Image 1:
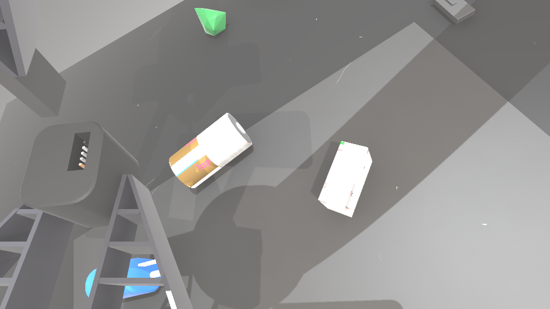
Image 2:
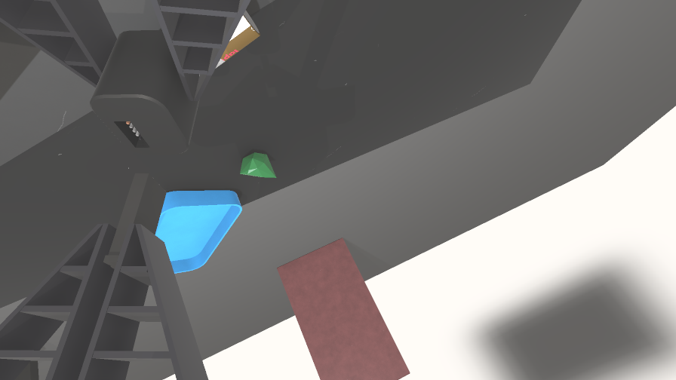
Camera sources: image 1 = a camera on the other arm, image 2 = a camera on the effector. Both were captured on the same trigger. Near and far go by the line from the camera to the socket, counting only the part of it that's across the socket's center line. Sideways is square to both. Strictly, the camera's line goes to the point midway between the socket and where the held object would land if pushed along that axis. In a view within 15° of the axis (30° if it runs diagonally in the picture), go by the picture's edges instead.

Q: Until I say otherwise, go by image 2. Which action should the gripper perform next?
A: Swing the held wire connector's tail end 2.0 degrees toward the viewer, pivoting on its tip. Shift the held wire connector 9 mm to the left and 9 mm toward the viewer. Then slide it straight in.

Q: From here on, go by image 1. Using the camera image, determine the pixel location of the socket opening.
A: (79, 150)

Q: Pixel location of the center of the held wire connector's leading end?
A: (55, 99)

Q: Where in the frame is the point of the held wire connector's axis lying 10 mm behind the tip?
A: (31, 76)

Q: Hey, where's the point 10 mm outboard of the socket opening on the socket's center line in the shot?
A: (57, 135)

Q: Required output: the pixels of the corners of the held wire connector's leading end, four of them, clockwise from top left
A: (51, 83), (67, 82), (58, 116), (42, 118)

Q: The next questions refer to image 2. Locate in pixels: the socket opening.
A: (132, 135)

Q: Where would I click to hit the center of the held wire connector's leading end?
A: (151, 182)

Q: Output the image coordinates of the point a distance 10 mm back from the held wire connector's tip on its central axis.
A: (143, 209)

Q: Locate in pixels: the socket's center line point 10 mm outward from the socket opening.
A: (124, 160)

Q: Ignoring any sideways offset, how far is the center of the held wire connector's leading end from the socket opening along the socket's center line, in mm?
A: 11 mm

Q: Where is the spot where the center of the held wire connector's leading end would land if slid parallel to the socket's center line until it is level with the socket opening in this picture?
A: (158, 156)

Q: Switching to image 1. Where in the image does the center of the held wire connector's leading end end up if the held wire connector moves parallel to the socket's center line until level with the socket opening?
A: (76, 118)
